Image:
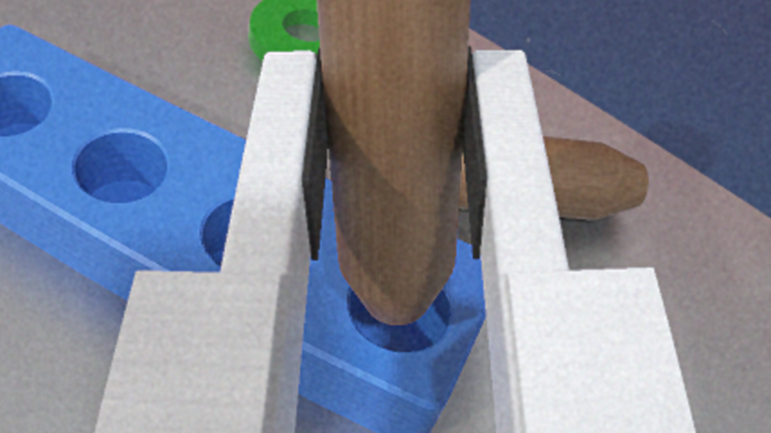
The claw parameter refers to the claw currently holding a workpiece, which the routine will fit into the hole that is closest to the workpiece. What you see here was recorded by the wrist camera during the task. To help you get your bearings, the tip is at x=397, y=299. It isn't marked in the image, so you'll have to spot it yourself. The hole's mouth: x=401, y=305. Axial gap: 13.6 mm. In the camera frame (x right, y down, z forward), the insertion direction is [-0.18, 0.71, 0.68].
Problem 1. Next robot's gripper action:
Tilt the workpiece's top 12° to the right, pivoting on its tip. Shift the workpiece 1 mm to the right and 8 mm further from the camera. Then push it straight in.
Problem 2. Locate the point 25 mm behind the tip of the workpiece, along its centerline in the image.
x=396, y=227
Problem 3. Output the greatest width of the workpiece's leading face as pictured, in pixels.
64 px
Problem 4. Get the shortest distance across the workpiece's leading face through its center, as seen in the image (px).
50 px
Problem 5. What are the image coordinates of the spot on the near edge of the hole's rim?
x=386, y=346
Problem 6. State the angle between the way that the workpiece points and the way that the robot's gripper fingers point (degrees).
90°
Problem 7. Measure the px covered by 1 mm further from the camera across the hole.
3.2
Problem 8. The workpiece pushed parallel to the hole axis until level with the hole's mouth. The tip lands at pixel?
x=387, y=328
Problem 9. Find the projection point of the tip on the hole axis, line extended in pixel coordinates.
x=411, y=275
